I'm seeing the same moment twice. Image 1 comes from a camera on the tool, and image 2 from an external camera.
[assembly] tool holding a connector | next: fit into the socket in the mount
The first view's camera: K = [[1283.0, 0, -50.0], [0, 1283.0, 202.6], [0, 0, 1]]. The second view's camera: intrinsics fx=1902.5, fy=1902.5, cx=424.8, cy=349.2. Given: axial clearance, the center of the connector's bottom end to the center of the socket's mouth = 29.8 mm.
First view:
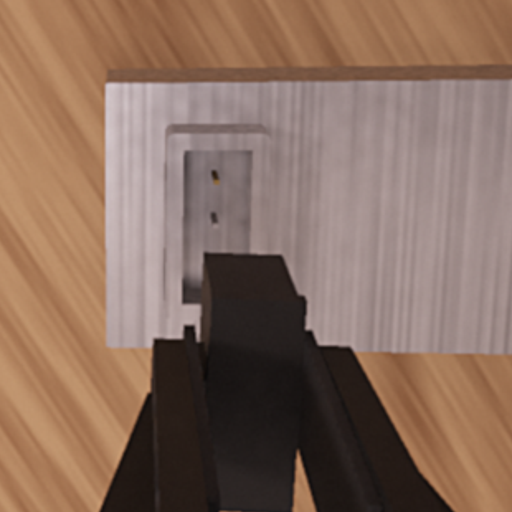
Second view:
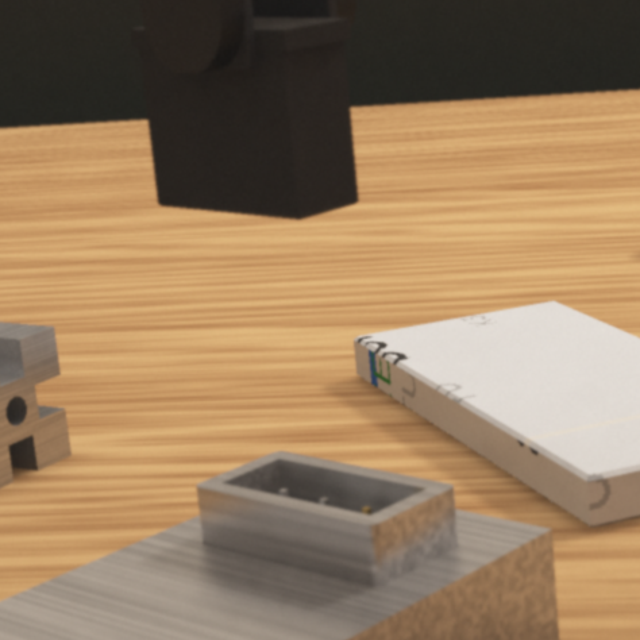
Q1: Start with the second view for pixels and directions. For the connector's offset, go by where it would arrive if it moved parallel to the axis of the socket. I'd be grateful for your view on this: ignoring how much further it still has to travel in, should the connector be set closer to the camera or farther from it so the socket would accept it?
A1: closer

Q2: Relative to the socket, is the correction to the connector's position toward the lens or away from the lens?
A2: Toward the lens

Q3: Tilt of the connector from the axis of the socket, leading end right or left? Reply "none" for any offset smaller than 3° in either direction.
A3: none

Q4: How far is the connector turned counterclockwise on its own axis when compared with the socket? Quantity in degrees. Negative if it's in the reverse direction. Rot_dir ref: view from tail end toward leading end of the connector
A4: -2

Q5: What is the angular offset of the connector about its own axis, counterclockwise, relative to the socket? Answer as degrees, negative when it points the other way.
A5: -2

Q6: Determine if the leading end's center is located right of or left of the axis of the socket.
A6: left
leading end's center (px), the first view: (237, 342)
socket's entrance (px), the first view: (216, 228)
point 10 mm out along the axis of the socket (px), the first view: (221, 250)
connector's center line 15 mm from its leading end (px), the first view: (249, 395)
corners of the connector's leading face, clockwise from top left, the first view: (203, 251), (282, 254), (270, 431), (194, 427)
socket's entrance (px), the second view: (322, 485)
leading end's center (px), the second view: (256, 205)
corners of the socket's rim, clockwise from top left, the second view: (221, 482), (279, 458), (427, 488), (370, 515)
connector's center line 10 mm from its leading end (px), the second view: (246, 108)
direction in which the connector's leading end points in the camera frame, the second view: [0.08, 0.96, 0.26]
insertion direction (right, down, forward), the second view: [0.08, 0.96, 0.26]
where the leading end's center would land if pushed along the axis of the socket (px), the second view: (285, 479)
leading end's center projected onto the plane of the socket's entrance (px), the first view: (219, 264)
